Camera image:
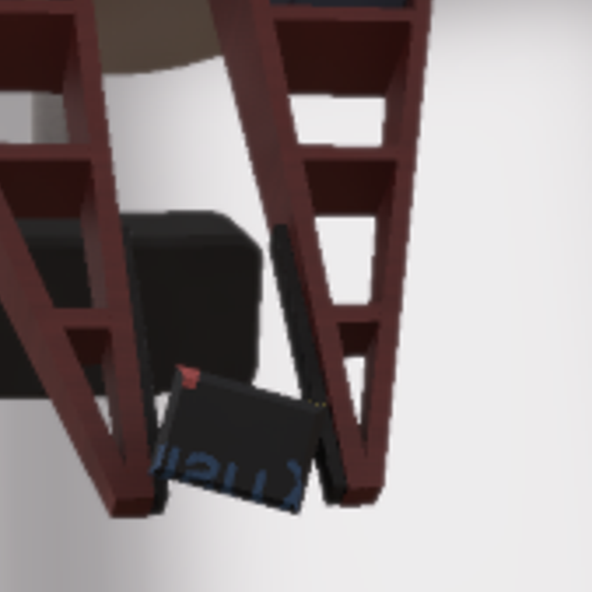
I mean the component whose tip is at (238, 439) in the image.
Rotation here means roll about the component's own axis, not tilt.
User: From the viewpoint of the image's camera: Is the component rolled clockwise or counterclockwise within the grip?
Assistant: clockwise

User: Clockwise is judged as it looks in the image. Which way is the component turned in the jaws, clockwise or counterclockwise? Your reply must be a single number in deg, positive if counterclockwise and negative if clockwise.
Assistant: -17.6
